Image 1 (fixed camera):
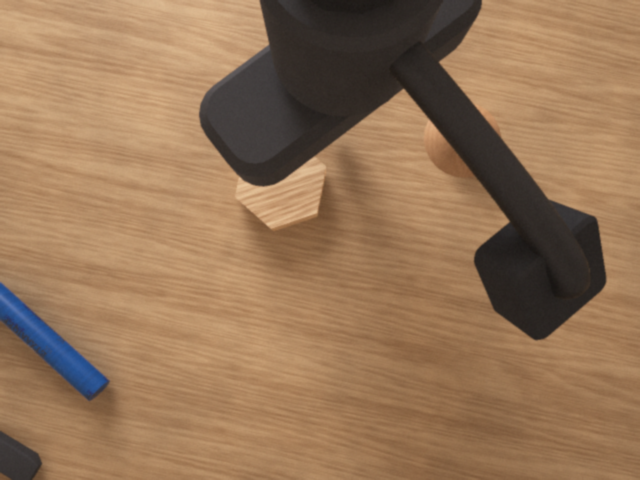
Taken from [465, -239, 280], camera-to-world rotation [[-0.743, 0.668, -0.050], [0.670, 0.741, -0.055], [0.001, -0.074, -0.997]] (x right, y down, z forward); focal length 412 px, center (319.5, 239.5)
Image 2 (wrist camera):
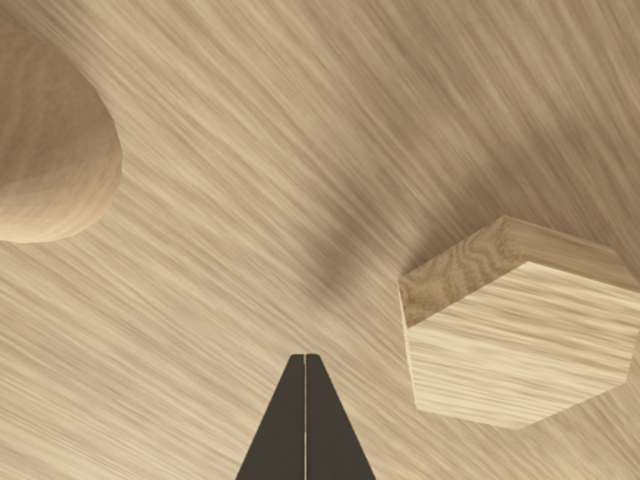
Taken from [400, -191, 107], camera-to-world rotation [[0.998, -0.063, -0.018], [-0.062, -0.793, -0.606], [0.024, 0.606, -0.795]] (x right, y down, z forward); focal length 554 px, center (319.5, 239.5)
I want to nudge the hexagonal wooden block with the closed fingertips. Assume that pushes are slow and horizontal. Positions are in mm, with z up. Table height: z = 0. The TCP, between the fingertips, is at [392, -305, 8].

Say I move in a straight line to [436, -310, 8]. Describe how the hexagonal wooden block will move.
It slides, and turns counterclockwise by about 20° (seen from above).
